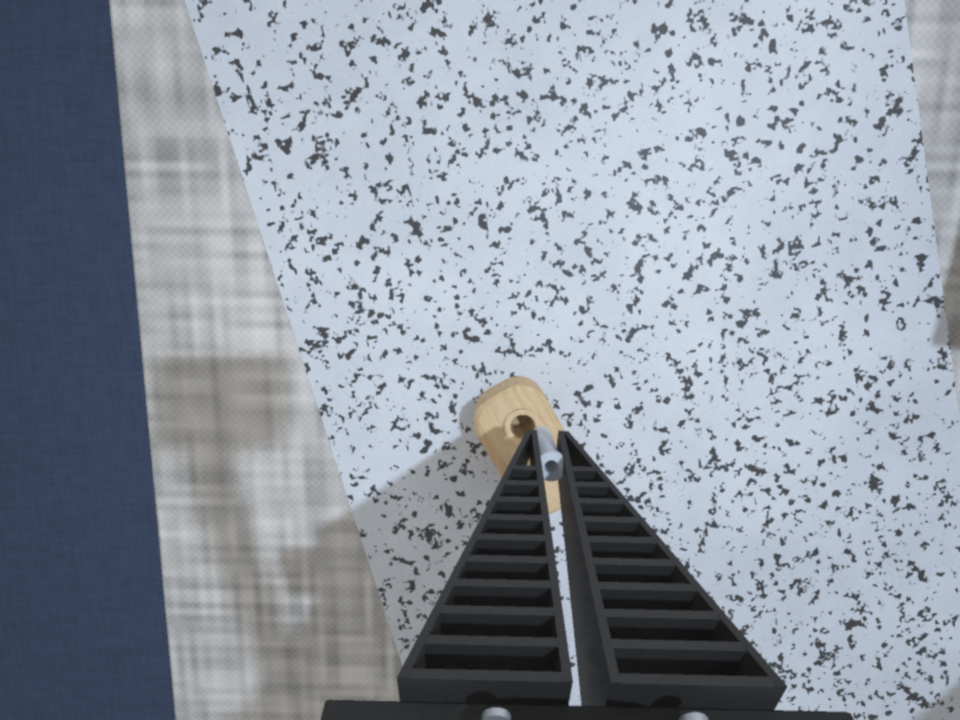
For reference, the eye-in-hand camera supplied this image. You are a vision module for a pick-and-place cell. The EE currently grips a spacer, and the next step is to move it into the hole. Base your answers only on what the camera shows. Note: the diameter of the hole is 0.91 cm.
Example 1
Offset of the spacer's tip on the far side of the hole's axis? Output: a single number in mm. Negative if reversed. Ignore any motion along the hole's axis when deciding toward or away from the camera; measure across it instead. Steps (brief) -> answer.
Tip at (541, 435), hole at (522, 427)
Gap along the axis ≈ 7.1 mm
Pushed straight in, it lands at (539, 429)
Its miss has a component of 6.6 px farther from the camera
Scale that way ≈ 2.65 px/mm
Offset = 6.6 / 2.65 = 2.5 mm
Answer: 2.5
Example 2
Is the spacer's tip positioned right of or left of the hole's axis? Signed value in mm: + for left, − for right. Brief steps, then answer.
Tip at (541, 435), hole at (522, 427)
Gap along the axis ≈ 7.1 mm
Pushed straight in, it lands at (539, 429)
Its miss has a component of 15.7 px right
Scale that way ≈ 2.74 px/mm
Offset = 15.7 / 2.74 = 5.7 mm
Answer: -5.7
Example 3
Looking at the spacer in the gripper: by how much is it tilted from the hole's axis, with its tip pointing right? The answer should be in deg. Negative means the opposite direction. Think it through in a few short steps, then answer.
Tip at (541, 435)
30 mm back along its center line: (550, 465)
If it were straight, that would be at (550, 465)
The difference has a component of 0.0 px right
At about 3.35 px/mm, that's 0.0 / 3.35 = 0.0 mm
Its tail end leans asin(0.0 / 30) = 0° that way
Answer: 0
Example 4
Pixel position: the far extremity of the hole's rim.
(525, 438)
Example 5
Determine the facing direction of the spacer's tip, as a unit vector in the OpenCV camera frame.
[0.01, -0.17, 0.99]
